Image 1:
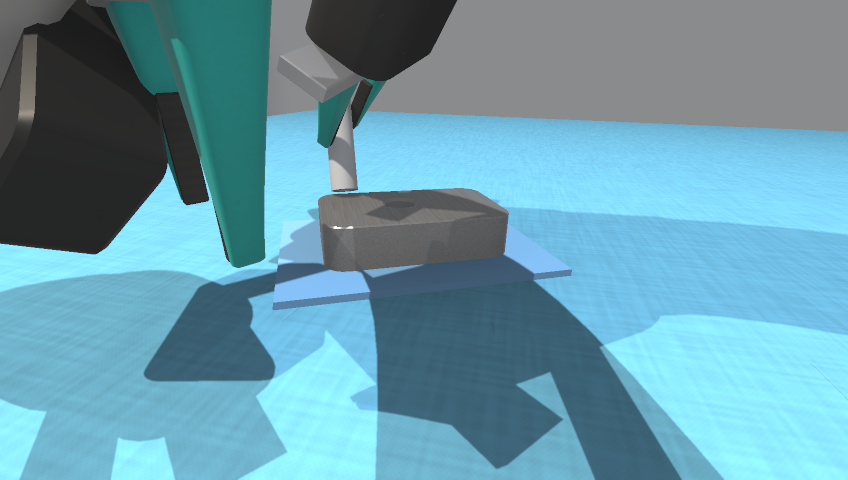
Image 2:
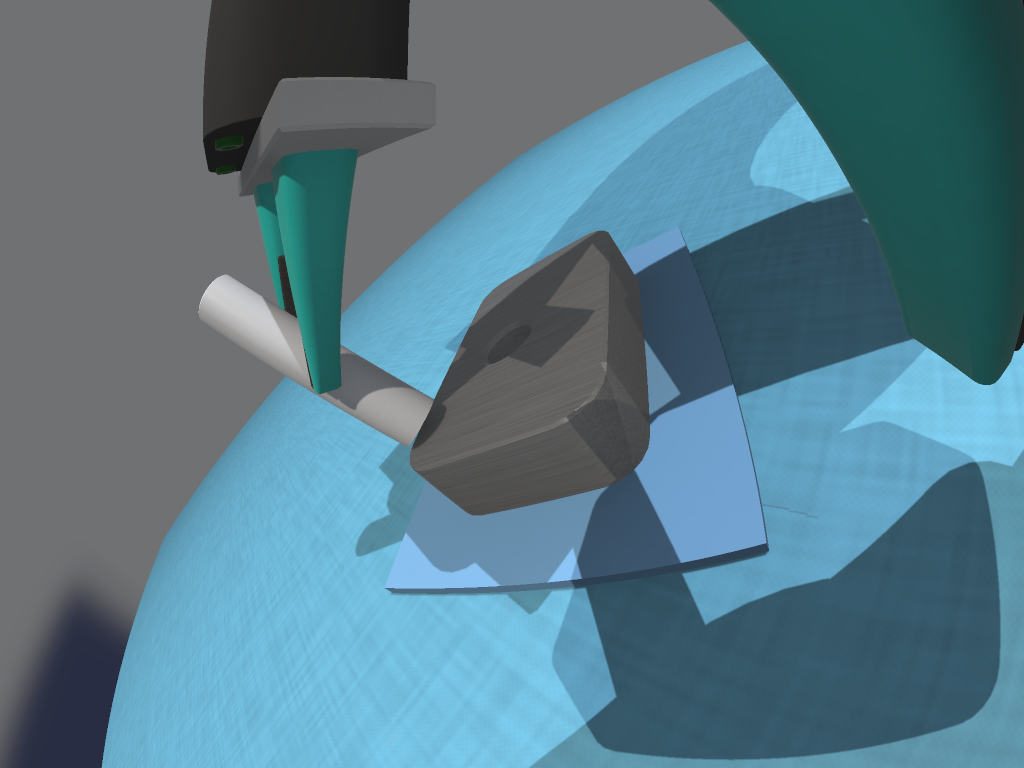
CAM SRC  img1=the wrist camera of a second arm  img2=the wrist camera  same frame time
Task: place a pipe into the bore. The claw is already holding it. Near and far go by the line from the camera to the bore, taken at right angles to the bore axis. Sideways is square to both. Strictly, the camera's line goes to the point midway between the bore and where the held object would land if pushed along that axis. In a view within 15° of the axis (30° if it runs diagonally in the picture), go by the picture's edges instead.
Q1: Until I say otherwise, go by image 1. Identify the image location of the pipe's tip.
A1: (344, 190)

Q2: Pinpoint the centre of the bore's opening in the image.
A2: (399, 202)

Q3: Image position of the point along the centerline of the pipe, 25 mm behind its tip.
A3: (340, 138)

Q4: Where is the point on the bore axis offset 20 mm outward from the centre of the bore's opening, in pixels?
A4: (399, 159)

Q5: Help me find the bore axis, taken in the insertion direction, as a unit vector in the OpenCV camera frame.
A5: [-0.02, 0.93, 0.37]

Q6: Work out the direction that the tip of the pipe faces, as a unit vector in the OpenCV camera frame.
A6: [0.08, 1.00, 0.02]

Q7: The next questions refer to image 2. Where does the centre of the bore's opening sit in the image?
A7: (506, 340)

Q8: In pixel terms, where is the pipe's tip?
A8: (420, 422)

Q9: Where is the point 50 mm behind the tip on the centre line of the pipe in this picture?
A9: (242, 315)

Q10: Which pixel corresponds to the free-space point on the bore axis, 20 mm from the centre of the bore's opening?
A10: (454, 279)

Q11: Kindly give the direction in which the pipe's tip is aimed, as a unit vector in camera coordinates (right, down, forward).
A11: [0.84, 0.50, 0.23]

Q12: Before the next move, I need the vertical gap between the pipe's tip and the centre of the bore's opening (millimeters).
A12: 2.4 mm

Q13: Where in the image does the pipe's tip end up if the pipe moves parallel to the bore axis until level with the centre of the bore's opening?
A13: (427, 429)

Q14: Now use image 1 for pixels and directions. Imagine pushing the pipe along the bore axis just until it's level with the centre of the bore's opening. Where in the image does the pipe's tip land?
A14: (344, 195)

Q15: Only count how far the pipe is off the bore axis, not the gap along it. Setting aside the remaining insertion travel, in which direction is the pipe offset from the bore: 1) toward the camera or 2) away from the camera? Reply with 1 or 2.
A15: 2

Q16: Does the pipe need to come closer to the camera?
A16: Yes.

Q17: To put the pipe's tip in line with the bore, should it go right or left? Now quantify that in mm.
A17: right, 25.6 mm

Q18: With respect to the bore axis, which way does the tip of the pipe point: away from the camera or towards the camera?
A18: towards

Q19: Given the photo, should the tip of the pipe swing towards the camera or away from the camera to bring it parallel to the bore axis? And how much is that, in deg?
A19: away, 21°
